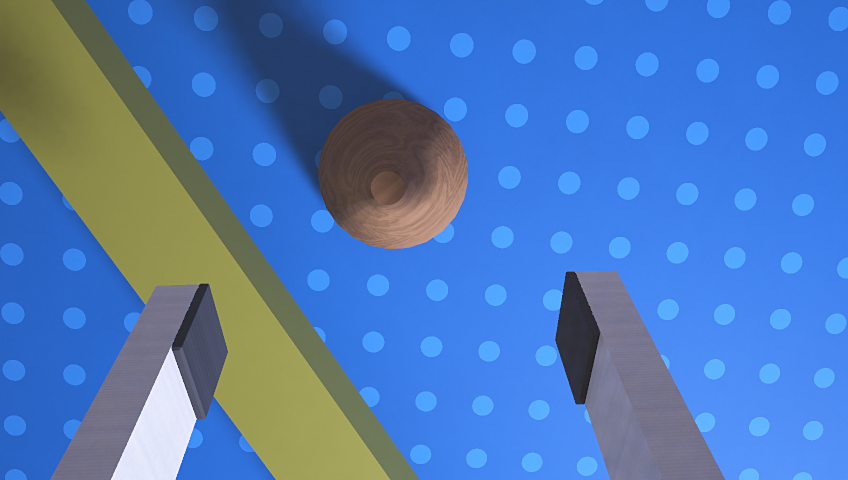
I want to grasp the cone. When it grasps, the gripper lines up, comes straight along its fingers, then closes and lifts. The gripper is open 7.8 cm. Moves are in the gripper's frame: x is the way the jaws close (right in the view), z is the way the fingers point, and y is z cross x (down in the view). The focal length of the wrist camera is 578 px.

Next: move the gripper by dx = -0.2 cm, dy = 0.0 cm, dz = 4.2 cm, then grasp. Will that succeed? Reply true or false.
true

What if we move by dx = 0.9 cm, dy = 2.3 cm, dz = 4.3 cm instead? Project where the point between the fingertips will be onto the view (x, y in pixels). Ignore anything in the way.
(425, 276)

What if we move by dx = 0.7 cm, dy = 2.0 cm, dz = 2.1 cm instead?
(420, 315)

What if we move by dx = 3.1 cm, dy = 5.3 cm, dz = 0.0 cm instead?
(507, 449)

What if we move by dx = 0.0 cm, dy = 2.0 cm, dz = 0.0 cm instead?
(394, 372)
